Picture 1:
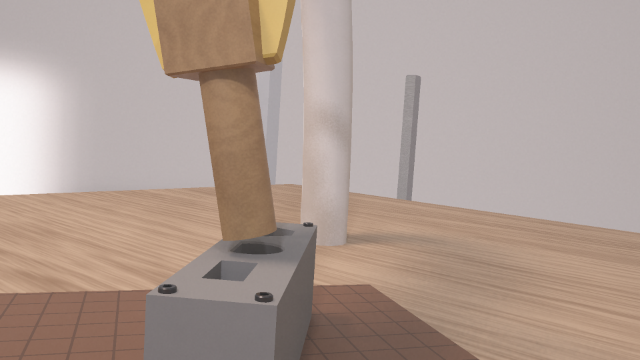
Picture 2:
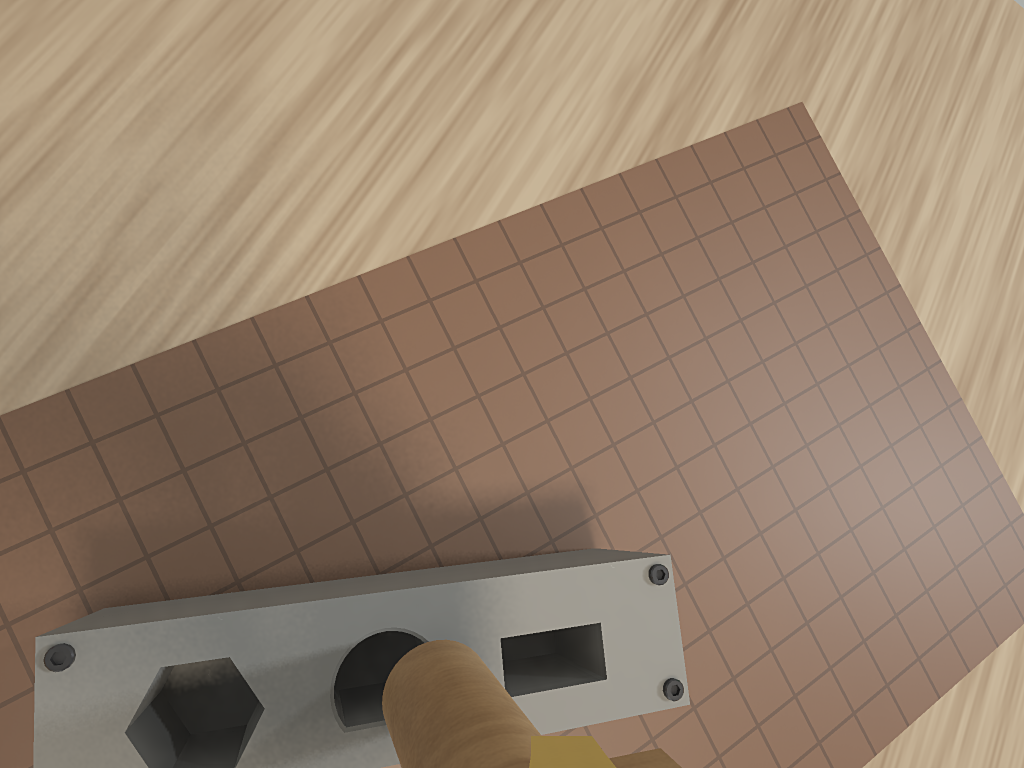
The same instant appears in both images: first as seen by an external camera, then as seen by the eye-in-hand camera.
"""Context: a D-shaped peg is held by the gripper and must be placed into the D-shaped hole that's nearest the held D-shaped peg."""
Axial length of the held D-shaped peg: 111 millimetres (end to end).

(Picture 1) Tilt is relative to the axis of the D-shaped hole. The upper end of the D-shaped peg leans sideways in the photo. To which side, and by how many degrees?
Left, 11°
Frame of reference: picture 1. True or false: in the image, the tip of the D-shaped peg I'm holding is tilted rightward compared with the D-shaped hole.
True
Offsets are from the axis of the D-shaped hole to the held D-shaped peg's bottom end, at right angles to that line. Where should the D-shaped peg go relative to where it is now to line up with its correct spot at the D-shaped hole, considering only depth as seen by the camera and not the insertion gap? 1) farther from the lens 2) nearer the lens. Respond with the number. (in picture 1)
1
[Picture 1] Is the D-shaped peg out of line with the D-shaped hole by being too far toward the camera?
Yes
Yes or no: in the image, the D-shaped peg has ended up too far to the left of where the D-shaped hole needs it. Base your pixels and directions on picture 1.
Yes
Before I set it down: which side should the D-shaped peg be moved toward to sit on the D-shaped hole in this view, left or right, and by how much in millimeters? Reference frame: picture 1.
Right, 4 millimeters
